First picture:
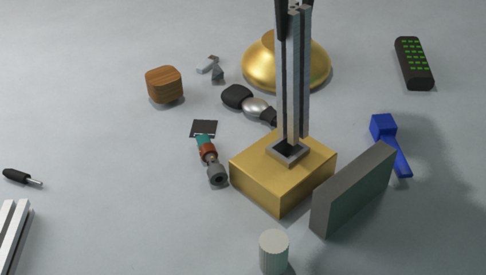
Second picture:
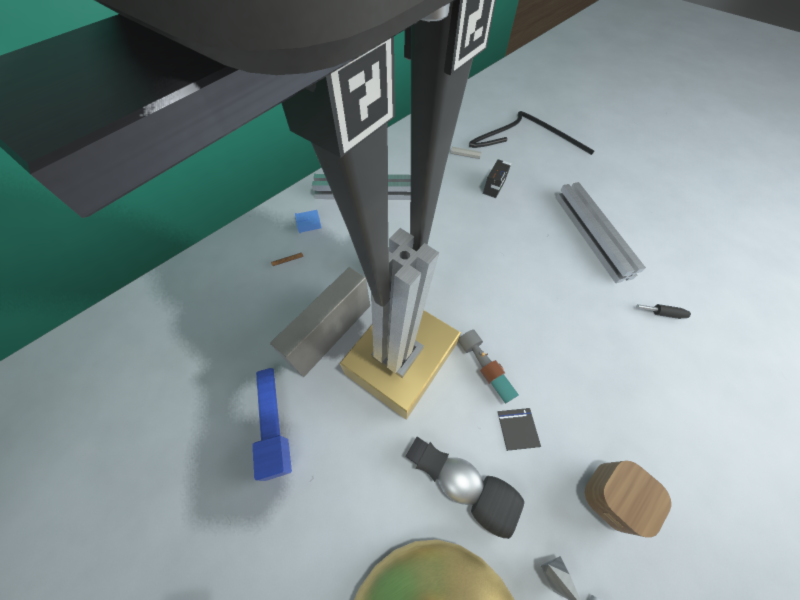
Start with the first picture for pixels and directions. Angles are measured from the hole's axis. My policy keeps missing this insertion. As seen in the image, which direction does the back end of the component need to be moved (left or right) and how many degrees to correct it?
Right, 3.2 degrees
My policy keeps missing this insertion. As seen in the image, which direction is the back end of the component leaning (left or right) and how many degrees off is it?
Left, 3.2 degrees
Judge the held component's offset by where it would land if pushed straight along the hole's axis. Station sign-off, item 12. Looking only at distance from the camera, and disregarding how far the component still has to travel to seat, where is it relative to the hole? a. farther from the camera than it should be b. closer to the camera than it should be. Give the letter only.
a
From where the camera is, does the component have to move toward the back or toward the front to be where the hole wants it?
front
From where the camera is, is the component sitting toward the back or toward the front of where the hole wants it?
back
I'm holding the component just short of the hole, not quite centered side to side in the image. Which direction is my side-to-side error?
Rightward.
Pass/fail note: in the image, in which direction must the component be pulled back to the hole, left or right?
Left
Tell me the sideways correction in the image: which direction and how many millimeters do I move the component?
Left, 4.0 mm
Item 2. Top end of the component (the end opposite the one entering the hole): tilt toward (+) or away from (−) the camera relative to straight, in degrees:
-2.2°
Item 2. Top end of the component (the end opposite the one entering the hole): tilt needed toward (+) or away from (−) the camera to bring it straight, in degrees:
2.2°
